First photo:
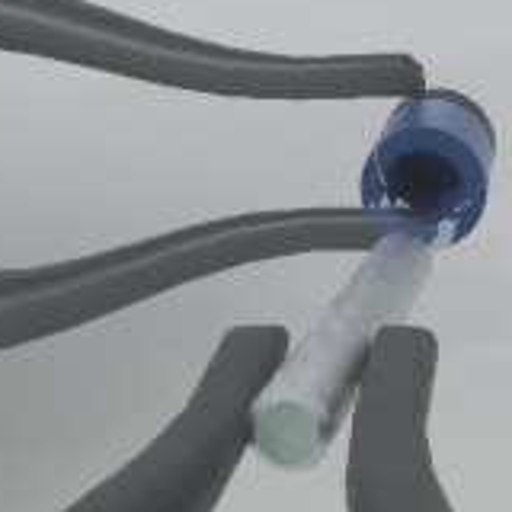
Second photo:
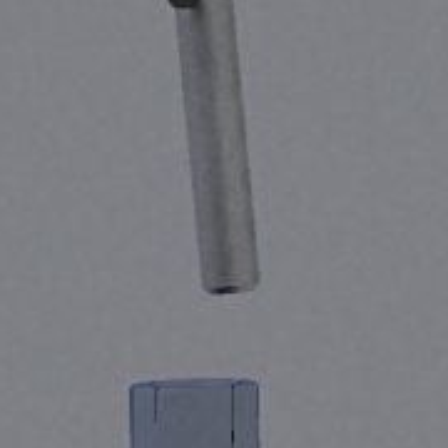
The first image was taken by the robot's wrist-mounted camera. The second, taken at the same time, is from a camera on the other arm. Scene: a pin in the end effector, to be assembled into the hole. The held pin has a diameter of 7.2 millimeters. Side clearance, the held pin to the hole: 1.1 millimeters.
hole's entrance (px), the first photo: (422, 190)
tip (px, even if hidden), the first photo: (402, 260)
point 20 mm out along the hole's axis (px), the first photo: (405, 240)
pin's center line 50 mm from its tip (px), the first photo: (296, 418)
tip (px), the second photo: (232, 292)
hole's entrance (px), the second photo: (193, 383)
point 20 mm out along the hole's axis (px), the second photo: (190, 220)
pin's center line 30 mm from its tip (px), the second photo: (207, 44)
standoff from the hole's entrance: 11.0 mm
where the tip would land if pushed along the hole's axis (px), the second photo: (234, 383)
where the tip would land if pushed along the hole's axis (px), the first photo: (412, 231)

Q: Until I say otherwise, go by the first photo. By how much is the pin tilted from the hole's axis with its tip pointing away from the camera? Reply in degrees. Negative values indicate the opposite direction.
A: 2

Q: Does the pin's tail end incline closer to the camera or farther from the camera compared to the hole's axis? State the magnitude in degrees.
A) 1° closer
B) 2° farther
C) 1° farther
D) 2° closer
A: D

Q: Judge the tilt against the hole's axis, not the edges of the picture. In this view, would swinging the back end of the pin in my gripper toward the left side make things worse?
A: Yes

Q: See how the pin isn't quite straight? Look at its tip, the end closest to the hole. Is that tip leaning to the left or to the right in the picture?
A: Right

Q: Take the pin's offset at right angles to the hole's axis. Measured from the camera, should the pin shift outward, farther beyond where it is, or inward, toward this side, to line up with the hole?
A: Inward

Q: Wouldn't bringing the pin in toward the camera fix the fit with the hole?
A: Yes

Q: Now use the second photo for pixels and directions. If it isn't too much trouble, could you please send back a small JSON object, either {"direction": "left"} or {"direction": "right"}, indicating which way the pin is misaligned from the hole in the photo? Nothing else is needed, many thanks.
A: {"direction": "right"}
